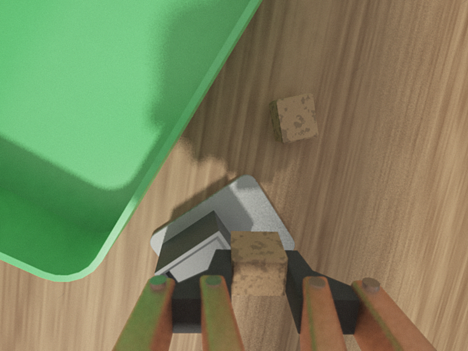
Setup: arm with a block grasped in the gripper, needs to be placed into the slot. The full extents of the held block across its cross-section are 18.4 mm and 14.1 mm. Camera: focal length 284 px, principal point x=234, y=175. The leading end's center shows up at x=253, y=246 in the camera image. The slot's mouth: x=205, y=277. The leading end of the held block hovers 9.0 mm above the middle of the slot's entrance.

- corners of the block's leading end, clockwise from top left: x=233, y=232, x=274, y=232, x=272, y=260, x=232, y=259
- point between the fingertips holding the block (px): x=256, y=263
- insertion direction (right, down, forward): [-0.14, -0.16, 0.98]
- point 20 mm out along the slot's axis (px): x=207, y=305
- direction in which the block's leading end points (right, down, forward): [-0.02, -0.25, 0.97]
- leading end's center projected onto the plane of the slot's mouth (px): x=249, y=237

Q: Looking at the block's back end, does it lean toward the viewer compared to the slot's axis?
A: no

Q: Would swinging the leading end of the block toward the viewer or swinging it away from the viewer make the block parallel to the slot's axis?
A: away

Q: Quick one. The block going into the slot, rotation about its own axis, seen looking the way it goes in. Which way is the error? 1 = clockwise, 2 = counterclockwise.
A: 1

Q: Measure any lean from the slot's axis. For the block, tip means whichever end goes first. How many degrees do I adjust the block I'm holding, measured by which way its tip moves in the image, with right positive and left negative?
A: -8°

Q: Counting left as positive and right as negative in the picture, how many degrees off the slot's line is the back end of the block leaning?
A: 8°

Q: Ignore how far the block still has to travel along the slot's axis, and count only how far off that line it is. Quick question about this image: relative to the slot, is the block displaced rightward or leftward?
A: It's displaced rightward.

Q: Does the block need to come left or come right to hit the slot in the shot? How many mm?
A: Left, 22.5 mm

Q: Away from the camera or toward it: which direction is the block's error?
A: Toward the camera.

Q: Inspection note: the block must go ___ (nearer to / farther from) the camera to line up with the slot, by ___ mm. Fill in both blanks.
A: Farther from, 11.9 mm
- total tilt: 9°
